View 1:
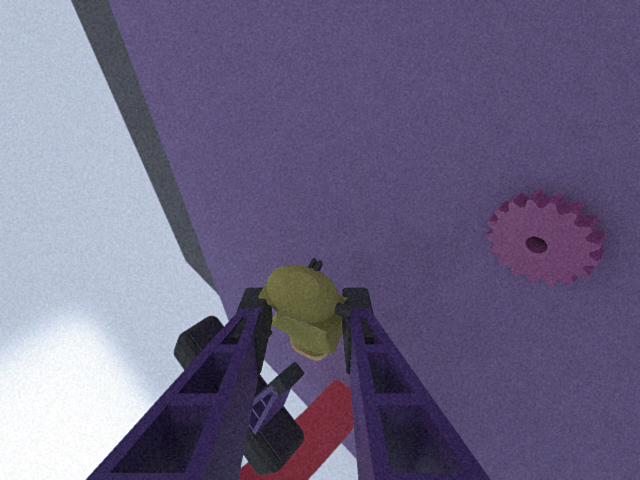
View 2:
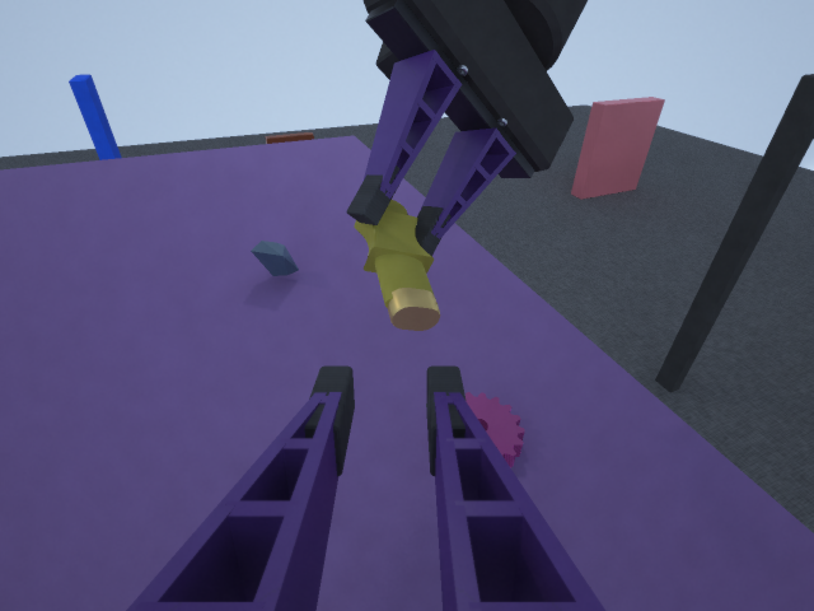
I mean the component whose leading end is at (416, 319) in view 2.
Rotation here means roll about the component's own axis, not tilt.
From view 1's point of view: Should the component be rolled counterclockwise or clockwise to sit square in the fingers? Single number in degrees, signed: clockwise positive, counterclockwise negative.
-26
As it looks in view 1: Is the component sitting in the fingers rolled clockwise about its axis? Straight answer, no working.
Yes
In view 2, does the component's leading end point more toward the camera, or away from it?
Toward
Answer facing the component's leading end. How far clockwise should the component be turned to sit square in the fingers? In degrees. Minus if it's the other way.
26
